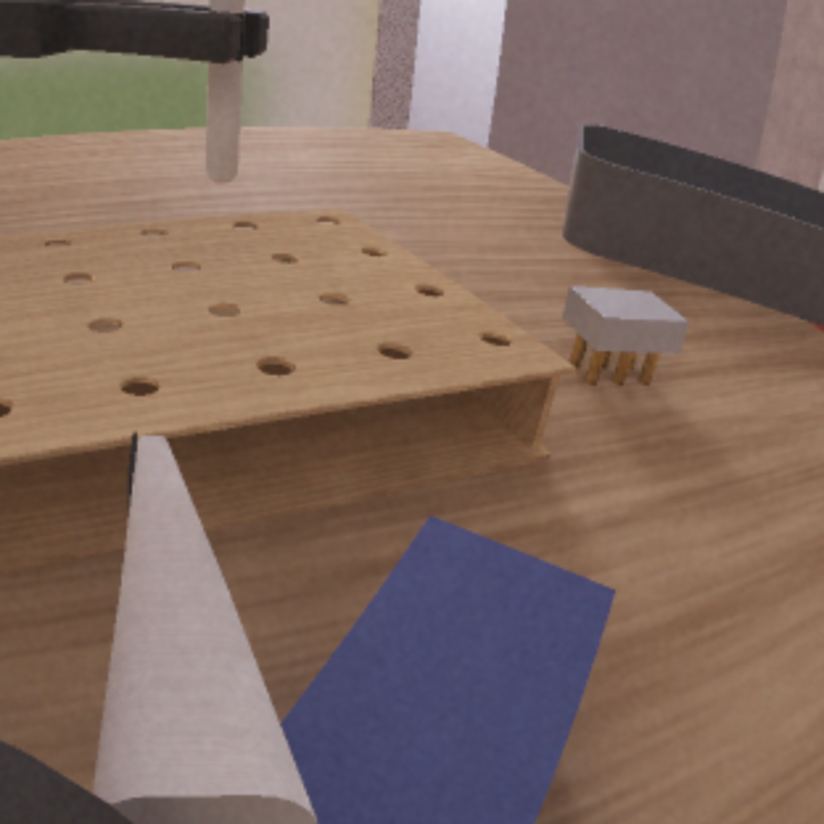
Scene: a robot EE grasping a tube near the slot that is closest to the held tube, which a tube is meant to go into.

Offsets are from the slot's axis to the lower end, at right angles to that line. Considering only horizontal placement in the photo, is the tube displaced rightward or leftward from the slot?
It's displaced leftward.

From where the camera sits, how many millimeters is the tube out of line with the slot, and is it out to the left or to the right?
2.6 mm, to the left

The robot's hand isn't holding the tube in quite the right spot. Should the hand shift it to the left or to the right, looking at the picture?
It should shift it to the right.
